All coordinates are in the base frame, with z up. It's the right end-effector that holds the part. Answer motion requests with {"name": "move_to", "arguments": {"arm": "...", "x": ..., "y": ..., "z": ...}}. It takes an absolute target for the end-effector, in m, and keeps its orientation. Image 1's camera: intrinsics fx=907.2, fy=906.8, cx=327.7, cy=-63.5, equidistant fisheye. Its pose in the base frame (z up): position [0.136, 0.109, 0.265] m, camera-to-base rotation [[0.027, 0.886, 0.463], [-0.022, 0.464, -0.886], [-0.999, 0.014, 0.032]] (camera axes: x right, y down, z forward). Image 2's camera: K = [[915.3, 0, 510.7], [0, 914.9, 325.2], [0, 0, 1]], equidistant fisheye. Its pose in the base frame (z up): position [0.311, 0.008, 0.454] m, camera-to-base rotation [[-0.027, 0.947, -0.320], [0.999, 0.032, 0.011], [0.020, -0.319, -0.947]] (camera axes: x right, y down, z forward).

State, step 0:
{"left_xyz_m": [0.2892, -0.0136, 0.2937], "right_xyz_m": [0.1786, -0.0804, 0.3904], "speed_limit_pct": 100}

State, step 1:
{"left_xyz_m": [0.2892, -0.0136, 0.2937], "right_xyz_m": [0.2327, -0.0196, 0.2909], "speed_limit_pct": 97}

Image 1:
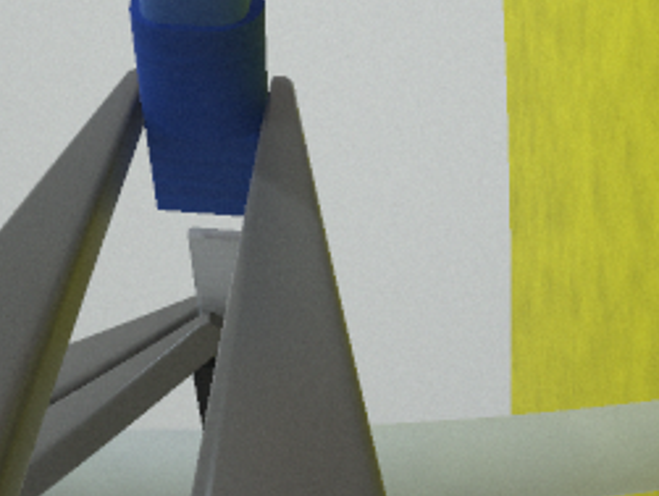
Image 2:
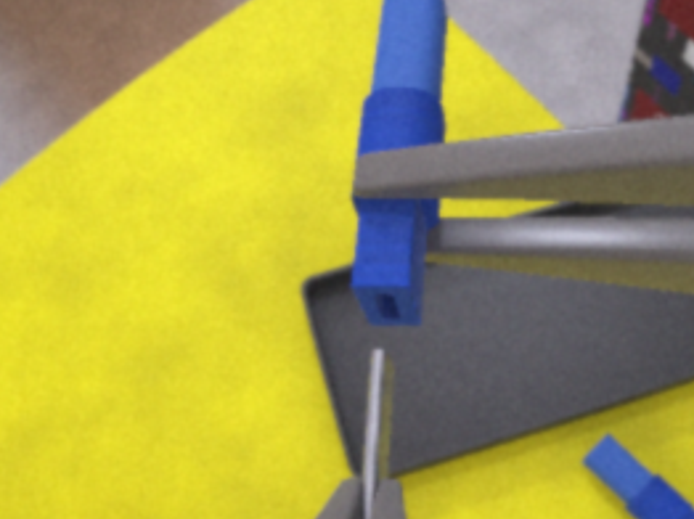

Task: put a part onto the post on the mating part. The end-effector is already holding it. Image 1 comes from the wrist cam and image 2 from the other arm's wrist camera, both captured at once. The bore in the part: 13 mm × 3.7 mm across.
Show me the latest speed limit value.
97%
